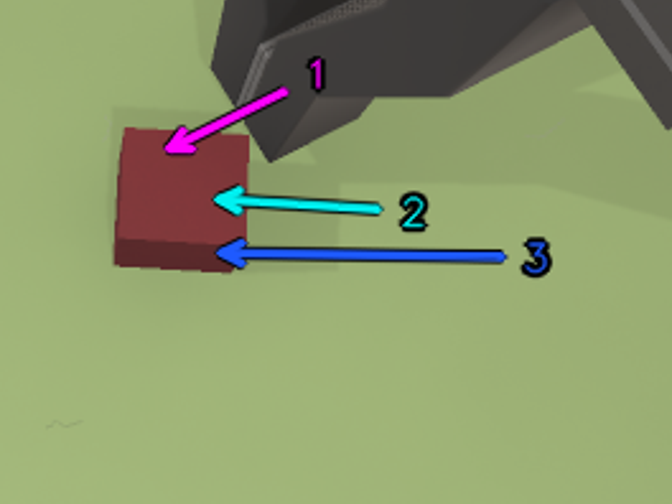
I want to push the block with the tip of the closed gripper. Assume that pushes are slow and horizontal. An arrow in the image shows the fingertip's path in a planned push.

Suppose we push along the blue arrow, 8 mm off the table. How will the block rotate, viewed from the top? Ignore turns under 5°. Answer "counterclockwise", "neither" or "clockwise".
clockwise
